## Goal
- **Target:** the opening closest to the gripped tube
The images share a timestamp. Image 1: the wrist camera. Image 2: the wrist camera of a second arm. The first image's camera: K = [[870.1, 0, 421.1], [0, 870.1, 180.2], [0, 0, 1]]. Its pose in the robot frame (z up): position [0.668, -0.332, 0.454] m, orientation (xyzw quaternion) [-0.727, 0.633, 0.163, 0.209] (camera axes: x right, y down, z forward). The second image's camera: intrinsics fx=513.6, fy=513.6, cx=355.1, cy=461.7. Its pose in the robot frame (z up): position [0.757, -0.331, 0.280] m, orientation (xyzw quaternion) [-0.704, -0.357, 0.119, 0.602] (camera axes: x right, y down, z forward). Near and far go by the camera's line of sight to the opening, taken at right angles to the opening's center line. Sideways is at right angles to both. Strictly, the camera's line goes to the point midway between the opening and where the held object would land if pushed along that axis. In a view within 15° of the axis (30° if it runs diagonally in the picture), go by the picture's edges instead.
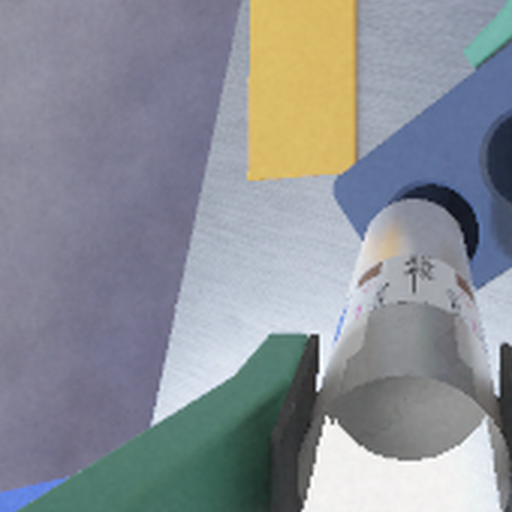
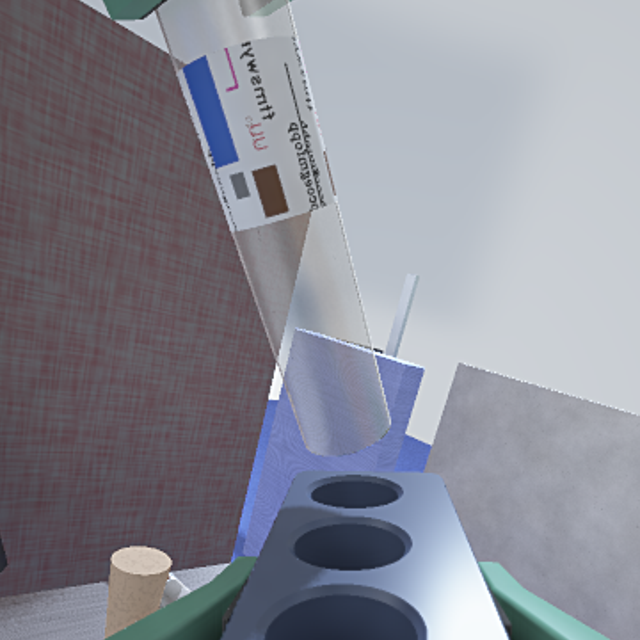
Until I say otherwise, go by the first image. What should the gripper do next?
Swing the gripped tube's rear end 12° up in the image and 17° farther from the camera, pivoting on its tip. Move the gripped tube 2.0 mm up in the image and 0.6 mm farther from the camera. Then slide it straight in.
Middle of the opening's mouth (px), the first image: [431, 232]
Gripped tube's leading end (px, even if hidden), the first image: [414, 248]
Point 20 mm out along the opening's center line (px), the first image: [407, 243]
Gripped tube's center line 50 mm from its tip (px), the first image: [411, 301]
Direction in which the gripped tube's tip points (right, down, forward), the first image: [0.00, -0.15, 0.99]
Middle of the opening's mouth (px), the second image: [354, 490]
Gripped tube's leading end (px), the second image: [348, 434]
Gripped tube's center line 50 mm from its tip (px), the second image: [300, 272]
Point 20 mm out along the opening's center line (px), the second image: [355, 429]
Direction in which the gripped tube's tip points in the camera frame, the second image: [0.25, 0.83, 0.50]
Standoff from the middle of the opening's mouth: 18.5 mm
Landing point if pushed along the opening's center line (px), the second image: [348, 490]
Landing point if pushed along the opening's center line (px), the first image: [436, 237]

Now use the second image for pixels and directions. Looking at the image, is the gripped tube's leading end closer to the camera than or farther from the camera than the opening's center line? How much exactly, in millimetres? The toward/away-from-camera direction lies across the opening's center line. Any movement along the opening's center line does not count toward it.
Closer, 0.2 mm

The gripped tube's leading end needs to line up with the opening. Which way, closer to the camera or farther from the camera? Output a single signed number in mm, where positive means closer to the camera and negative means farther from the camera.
-0.2

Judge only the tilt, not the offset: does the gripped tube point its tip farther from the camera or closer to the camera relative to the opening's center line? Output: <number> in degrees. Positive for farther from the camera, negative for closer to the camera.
+14

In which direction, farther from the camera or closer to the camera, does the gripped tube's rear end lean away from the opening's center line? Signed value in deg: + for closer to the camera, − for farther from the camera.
+14

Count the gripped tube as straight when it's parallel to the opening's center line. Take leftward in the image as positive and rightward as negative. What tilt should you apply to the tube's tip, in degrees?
15°
